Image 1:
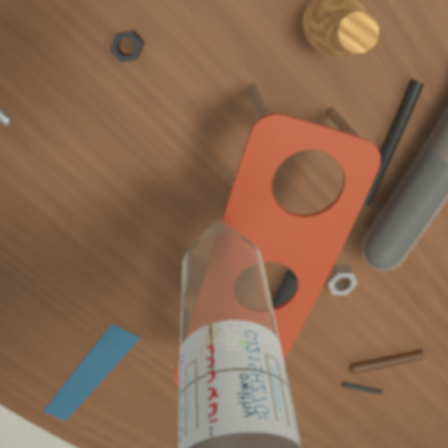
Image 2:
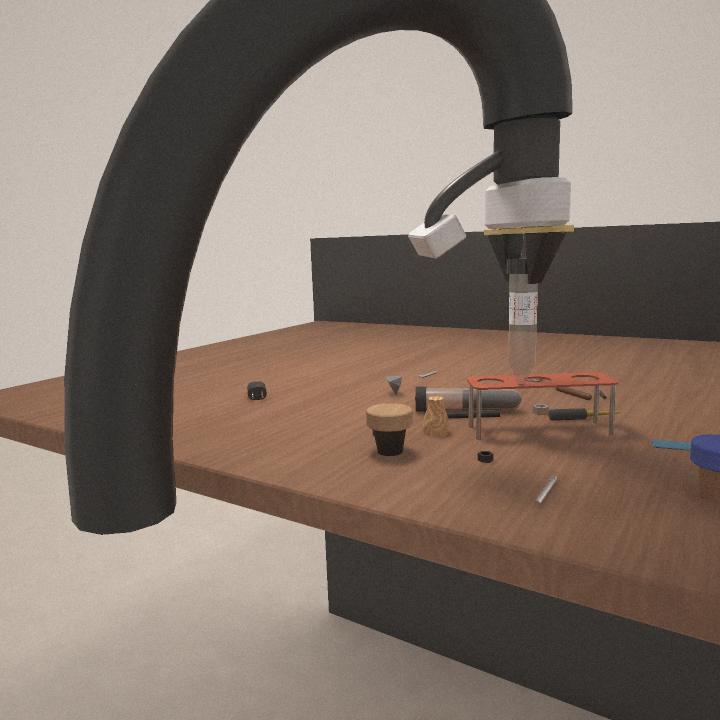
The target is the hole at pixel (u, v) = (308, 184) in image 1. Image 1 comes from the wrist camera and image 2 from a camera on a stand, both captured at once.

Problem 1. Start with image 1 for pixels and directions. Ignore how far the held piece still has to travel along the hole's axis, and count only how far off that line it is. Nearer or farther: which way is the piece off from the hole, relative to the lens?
Farther

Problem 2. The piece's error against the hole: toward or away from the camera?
Away

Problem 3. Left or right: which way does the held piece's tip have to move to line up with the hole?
right

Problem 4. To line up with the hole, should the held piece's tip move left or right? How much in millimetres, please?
36 mm right
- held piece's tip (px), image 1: [219, 228]
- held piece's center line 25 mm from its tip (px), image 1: [223, 269]
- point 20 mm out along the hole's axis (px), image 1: [321, 211]
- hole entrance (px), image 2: [490, 381]
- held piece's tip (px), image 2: [521, 384]
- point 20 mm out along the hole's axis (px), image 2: [490, 362]
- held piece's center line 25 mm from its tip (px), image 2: [521, 360]
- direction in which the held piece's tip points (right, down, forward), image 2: [0.03, 0.98, 0.19]
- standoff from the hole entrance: 2 mm
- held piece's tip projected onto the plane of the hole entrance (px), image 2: [521, 386]
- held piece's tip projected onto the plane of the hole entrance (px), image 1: [219, 225]

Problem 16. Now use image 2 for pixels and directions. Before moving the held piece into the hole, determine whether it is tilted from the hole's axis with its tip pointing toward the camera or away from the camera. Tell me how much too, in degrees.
1° toward
